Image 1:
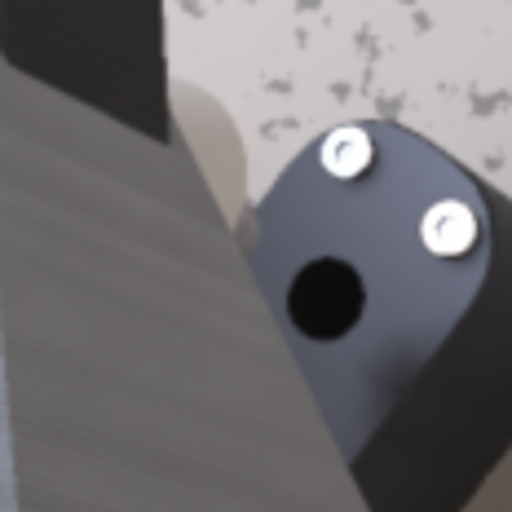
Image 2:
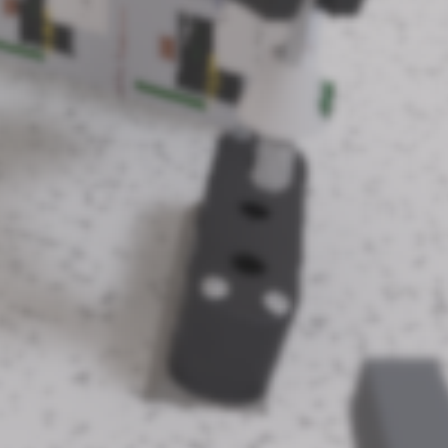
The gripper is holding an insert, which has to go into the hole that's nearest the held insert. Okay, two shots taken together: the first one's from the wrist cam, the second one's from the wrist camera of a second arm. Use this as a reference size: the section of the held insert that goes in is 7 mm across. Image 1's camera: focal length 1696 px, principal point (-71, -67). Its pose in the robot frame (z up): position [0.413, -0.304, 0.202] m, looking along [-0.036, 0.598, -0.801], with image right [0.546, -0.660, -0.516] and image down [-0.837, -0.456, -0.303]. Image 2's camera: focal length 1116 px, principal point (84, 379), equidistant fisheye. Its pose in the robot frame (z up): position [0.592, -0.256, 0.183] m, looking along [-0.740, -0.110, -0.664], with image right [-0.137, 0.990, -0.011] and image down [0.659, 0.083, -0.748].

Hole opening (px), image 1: (325, 298)
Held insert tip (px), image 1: (220, 233)
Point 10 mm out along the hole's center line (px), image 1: (274, 272)
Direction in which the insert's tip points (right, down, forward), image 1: [0.53, 0.39, 0.76]
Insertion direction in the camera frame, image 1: [0.62, 0.38, 0.69]
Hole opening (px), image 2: (248, 264)
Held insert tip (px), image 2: (270, 180)
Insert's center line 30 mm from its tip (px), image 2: (295, 48)
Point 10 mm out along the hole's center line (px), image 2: (260, 226)
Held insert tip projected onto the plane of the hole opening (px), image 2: (243, 266)
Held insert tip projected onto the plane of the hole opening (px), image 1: (339, 295)
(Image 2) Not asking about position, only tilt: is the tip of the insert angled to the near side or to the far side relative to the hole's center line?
Far side
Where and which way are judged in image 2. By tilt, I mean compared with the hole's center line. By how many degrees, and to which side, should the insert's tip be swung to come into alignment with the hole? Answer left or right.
5 degrees, left
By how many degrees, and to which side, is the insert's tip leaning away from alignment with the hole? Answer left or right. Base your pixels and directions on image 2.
5 degrees, right
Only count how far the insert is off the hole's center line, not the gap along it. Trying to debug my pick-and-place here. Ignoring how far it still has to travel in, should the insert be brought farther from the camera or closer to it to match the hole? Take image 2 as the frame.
Farther
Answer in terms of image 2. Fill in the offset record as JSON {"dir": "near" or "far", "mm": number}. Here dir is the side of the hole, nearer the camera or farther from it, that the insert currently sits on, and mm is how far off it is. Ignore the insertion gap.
{"dir": "near", "mm": 1.1}
